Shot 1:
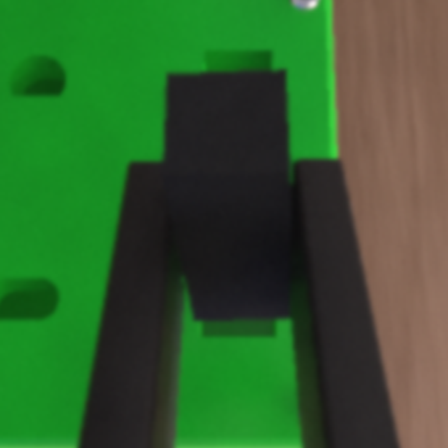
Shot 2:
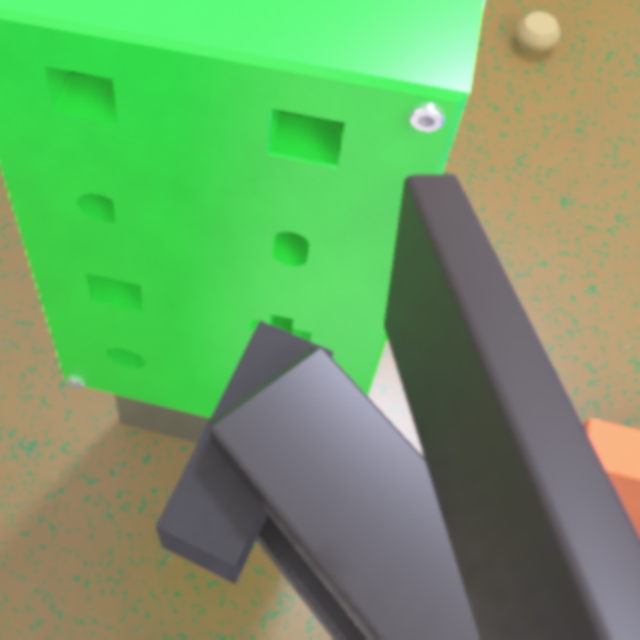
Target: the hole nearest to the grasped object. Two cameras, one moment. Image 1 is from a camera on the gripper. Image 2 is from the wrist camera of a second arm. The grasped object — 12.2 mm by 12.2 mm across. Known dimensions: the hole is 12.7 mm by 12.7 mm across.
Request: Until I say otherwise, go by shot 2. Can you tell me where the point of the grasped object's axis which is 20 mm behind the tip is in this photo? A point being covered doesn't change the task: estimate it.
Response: [240, 463]
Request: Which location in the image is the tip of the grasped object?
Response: [294, 351]
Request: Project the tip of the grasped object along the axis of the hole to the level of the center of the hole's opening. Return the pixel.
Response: [342, 144]
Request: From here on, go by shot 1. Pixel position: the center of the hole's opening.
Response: [238, 299]
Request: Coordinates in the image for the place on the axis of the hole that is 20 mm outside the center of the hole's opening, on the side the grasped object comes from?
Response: [238, 269]
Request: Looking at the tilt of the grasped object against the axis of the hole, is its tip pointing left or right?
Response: Right
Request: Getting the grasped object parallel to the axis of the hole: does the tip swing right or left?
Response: Left
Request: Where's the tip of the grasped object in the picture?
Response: [241, 277]
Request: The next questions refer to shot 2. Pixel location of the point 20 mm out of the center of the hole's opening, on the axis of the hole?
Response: [281, 229]
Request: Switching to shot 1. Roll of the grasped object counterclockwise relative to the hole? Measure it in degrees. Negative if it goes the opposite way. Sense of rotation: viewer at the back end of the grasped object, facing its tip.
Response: +1
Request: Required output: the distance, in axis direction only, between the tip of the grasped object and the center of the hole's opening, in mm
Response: 42.0 mm
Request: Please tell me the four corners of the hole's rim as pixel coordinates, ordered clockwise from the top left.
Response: [202, 263], [274, 263], [275, 335], [201, 335]
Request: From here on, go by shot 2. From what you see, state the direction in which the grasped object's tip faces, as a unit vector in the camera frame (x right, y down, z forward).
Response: [0.46, -0.78, 0.43]
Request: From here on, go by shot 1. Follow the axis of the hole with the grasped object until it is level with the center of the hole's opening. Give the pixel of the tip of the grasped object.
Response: [240, 337]
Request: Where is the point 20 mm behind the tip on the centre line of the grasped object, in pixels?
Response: [233, 198]
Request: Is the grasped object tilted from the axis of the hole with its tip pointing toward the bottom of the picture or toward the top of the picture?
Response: Down
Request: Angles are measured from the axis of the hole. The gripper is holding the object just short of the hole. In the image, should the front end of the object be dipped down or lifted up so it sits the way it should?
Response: up
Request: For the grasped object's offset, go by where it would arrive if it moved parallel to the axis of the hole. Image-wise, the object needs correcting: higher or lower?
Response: Higher
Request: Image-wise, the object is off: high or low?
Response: Low
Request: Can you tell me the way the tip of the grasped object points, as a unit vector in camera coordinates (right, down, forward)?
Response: [0.04, 0.50, 0.87]
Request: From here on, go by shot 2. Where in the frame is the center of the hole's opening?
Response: [304, 138]
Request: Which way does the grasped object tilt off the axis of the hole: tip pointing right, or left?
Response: Right
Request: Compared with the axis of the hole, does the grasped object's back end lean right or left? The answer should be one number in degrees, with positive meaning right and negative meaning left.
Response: -11
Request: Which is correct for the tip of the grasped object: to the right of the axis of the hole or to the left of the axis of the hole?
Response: Right
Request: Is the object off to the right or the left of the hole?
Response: It's off to the right.
